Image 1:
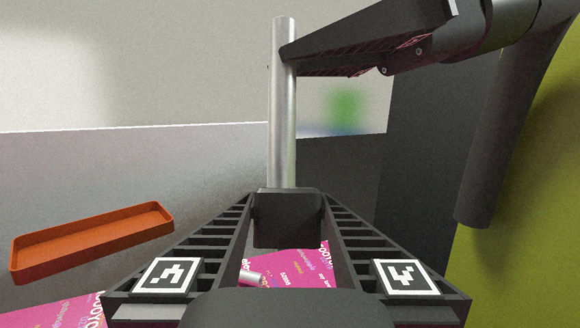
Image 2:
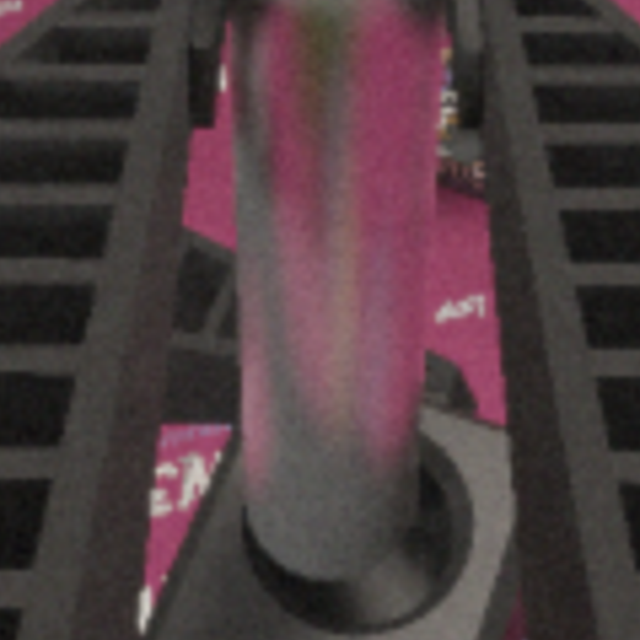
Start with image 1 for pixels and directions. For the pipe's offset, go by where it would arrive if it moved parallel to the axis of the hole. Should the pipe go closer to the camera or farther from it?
Farther

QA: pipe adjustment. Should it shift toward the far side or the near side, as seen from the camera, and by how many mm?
Far side, 3.3 mm

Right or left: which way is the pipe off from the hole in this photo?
It's off to the left.

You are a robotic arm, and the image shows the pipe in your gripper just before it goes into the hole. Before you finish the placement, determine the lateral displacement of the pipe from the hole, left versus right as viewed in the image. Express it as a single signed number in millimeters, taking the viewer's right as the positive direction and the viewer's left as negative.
-1.4 mm

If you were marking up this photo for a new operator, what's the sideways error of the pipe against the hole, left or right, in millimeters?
Left, 1.4 mm
